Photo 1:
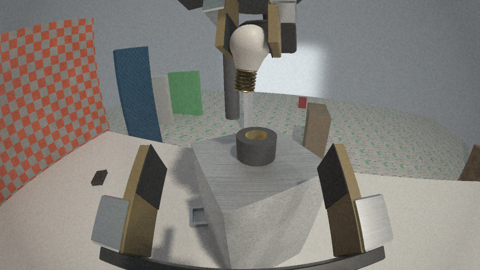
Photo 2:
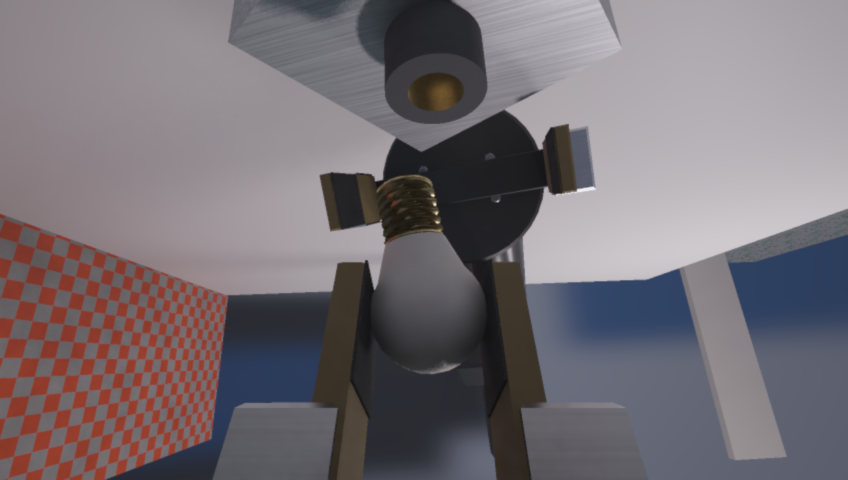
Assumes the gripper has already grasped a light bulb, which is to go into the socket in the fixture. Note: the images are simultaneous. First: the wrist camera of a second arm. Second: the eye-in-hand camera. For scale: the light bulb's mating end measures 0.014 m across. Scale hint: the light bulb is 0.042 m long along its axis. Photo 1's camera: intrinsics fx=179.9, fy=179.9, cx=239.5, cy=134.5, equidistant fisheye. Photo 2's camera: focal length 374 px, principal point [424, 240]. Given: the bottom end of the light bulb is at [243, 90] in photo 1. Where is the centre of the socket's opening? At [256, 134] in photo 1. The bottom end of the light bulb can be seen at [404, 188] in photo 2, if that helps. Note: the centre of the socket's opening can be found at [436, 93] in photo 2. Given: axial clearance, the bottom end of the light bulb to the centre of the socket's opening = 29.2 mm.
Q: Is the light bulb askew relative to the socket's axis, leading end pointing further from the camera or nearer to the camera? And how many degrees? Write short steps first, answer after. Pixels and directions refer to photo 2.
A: If it were straight, the light bulb would be seen about 64° from end-on
It's seen about 64° from end-on
Its rear end leans 64 - 64 = 0°
So: 0 deg
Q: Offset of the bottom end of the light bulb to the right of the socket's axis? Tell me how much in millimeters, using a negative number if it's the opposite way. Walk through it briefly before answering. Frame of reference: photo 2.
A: Leading end at [404, 188], socket at [436, 93]
Gap along the axis ≈ 29.2 mm
Pushed straight in, it lands at [401, 87]
Its miss has a component of 34.5 px to the left
Scale that way ≈ 3.77 px/mm
Offset = 34.5 / 3.77 = 9.2 mm
So: -9.2
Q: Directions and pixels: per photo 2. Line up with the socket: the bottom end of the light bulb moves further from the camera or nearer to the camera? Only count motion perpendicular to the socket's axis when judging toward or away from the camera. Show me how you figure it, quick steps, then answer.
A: Photo 2: leading end at [404, 188], socket at [436, 93]
Photo 1: leading end at [243, 90], socket at [256, 134]
Let g be the gap along the axis, d the offset away from photo 2's camera, and s the offset to the right in photo 2
s ≈ -9.2 mm
In photo 2 it looks 20.4 mm out along the axis: 0.77 g + 0.63 d + 0.03 s = 20.4
In photo 1 it looks 28.3 mm out along the axis: 0.9 g - 0.43 d - 0.08 s = 28.3
Solving: g = 29.2 mm, d = -2.9 mm
So: Further
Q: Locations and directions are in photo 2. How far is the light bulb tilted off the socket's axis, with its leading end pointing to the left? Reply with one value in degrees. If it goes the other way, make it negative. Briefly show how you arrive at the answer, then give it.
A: Leading end at [404, 188]
30 mm back along its center line: [428, 314]
If it were straight, that would be at [408, 316]
The difference has a component of 20.6 px to the right
At about 4.7 px/mm, that's 20.6 / 4.7 = 4.4 mm
Its rear end leans asin(4.4 / 30) = 8° that way, so its leading end points to the left
So: 8
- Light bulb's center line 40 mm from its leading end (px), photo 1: [252, 27]
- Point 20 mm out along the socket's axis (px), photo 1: [257, 106]
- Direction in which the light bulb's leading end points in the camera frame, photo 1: [-0.12, 0.87, 0.47]
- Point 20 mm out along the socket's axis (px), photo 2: [440, 158]
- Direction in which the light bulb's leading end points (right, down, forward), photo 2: [-0.19, -0.93, 0.31]
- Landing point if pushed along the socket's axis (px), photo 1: [244, 131]
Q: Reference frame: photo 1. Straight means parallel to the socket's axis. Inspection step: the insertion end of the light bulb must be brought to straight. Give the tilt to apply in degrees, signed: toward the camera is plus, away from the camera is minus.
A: 2°
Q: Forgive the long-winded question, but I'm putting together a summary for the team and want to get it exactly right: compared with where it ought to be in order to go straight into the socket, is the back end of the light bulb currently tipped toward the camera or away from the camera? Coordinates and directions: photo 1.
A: Toward
